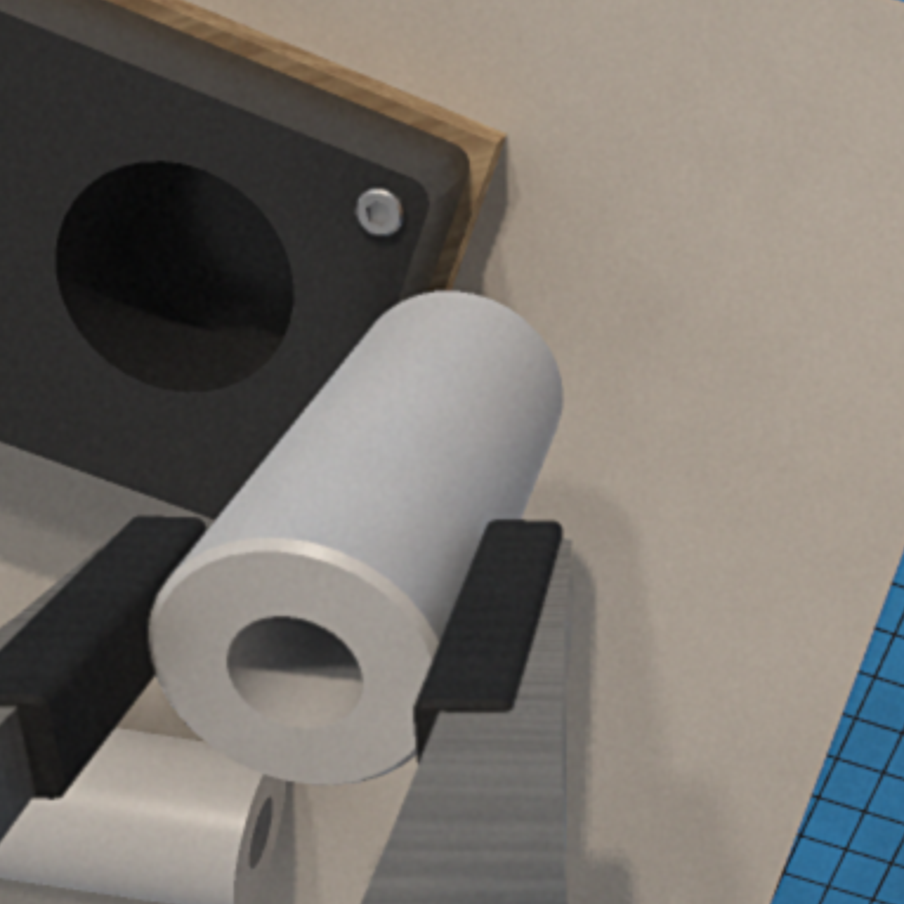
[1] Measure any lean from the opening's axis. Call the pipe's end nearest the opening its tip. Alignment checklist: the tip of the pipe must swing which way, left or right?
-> left
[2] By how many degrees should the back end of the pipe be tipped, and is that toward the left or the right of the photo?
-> 3°, toward the right.
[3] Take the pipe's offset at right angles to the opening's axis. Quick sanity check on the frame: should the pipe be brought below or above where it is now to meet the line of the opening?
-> Above
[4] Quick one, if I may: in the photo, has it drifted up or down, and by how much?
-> Down, 13.7 mm
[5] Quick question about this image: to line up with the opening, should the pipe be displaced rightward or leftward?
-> It should be displaced leftward.
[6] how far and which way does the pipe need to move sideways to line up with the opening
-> 37.2 mm left
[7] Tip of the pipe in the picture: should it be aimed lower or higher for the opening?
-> lower
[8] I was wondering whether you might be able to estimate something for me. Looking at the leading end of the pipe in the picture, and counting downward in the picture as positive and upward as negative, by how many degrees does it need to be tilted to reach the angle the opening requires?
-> +6°
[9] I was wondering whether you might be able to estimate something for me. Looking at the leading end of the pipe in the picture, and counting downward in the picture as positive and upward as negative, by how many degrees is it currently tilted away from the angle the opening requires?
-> -6°
